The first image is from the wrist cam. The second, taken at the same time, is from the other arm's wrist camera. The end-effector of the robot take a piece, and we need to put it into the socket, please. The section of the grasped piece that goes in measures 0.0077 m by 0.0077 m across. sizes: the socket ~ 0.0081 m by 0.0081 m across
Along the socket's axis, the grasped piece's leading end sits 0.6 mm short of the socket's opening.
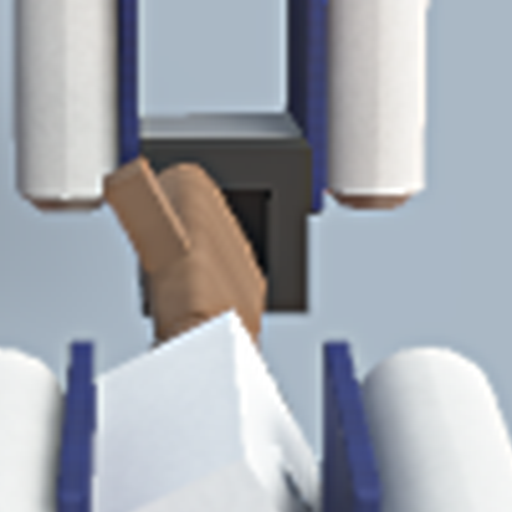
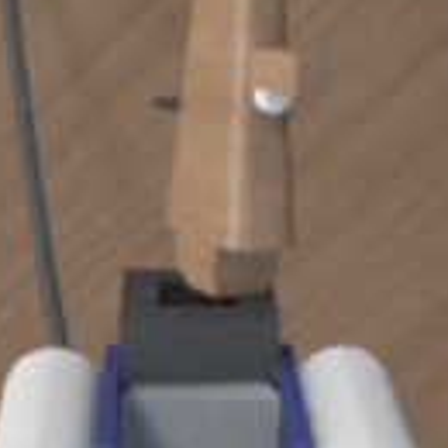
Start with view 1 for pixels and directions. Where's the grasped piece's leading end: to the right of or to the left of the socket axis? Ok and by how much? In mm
Left, 3 mm
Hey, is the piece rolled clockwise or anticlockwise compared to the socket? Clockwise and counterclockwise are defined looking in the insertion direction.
Anticlockwise
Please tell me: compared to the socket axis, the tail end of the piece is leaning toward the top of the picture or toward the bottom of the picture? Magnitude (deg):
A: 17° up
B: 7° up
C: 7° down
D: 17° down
C
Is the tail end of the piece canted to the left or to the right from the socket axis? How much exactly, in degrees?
Left, 2°
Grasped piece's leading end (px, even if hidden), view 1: x=195, y=227
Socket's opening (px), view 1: x=226, y=232
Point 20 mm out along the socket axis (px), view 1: x=242, y=278
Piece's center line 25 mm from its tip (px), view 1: x=200, y=319
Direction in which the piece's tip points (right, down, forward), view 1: [-0.02, -0.32, 0.95]
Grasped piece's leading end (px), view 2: x=226, y=289
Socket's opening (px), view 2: x=197, y=293
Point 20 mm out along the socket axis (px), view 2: x=198, y=103
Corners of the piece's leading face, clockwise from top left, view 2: x=190, y=285, x=235, y=281, x=263, y=293, x=216, y=297
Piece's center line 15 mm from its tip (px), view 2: x=232, y=144
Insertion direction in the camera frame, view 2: [0.00, 0.94, 0.33]
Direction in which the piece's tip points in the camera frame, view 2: [-0.03, 0.98, 0.22]
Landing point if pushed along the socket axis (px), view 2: x=226, y=295
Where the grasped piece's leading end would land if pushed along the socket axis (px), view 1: x=195, y=226
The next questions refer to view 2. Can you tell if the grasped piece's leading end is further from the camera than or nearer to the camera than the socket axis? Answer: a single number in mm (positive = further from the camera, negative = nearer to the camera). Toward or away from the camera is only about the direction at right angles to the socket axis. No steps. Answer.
-1
